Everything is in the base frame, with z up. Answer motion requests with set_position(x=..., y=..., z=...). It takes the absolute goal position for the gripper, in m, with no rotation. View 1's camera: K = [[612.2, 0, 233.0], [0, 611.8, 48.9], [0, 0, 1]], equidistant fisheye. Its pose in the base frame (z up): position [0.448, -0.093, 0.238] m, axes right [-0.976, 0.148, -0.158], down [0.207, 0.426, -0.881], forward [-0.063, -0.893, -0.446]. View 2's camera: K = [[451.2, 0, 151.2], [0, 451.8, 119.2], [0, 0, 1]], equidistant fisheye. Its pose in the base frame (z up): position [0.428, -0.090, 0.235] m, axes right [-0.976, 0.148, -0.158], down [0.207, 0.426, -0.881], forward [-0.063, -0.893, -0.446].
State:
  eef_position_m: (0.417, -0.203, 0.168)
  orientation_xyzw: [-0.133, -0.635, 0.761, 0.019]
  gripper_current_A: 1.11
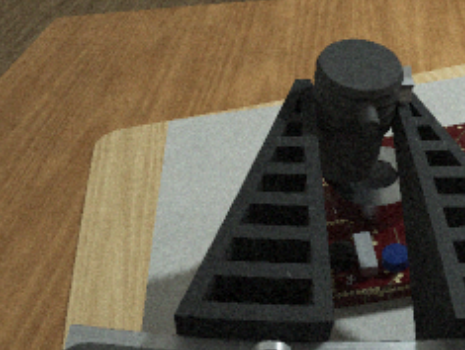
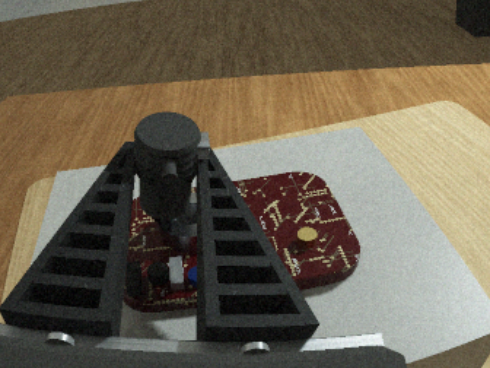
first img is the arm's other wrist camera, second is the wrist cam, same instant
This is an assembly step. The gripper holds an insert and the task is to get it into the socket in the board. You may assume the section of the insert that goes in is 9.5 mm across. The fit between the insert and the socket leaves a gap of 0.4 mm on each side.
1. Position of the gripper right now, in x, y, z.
(0.417, -0.203, 0.168)
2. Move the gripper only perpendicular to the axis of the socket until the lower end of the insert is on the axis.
set_position(x=0.409, y=-0.201, z=0.168)
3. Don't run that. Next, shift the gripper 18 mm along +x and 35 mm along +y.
set_position(x=0.435, y=-0.168, z=0.168)
